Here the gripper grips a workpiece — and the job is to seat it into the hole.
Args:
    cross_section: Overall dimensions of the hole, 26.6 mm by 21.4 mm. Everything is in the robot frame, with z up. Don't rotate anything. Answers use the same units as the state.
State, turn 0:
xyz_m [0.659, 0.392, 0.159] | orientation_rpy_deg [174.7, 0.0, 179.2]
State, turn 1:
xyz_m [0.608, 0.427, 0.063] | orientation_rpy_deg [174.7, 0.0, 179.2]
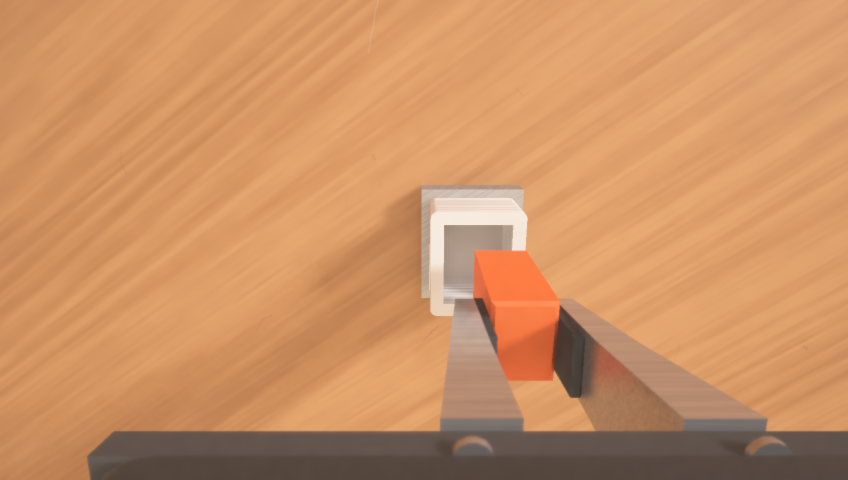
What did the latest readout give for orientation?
[174.7, 0.0, 179.2]

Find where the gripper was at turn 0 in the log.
[0.659, 0.392, 0.159]

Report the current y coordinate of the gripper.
0.427

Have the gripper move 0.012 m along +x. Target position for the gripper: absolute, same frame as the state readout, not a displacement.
[0.620, 0.427, 0.063]
